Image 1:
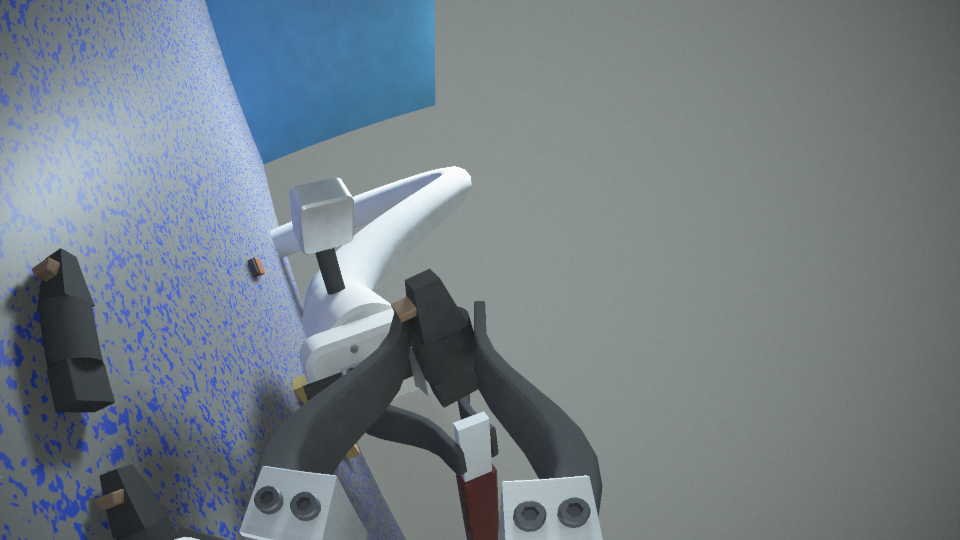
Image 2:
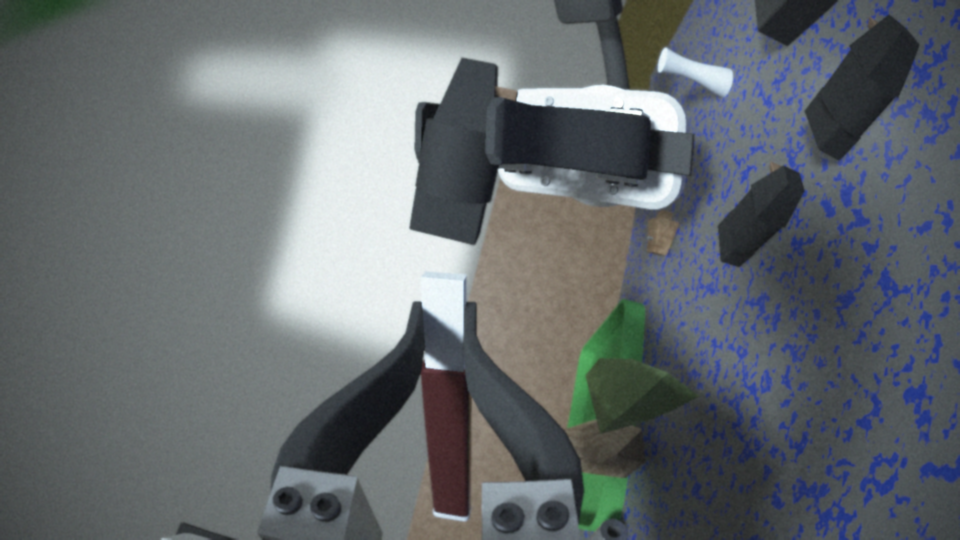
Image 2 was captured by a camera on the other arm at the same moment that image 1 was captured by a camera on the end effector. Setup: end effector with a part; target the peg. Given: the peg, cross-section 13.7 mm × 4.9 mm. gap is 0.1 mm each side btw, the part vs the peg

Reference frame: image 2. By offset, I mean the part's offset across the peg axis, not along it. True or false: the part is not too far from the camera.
True

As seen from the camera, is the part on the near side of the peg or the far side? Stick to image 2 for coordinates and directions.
near

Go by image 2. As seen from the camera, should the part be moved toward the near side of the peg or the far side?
far

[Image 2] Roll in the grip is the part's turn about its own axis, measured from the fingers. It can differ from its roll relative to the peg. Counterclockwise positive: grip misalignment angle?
+28°

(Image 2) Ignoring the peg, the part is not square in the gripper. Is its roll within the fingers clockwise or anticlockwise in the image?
Anticlockwise

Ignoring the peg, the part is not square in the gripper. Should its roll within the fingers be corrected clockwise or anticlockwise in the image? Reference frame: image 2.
Clockwise

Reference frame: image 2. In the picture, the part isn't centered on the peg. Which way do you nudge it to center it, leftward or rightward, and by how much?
Leftward, 0.6 mm

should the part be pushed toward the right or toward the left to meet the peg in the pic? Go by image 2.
toward the left

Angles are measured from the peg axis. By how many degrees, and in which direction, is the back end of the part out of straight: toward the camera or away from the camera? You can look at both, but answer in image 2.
2°, toward the camera

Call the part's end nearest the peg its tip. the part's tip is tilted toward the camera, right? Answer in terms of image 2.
no

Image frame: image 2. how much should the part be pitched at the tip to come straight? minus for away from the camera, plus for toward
+2°

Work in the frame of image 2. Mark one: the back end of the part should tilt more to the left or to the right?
left

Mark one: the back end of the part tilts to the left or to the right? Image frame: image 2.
right

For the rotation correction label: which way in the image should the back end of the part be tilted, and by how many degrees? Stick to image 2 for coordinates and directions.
Left, 11°
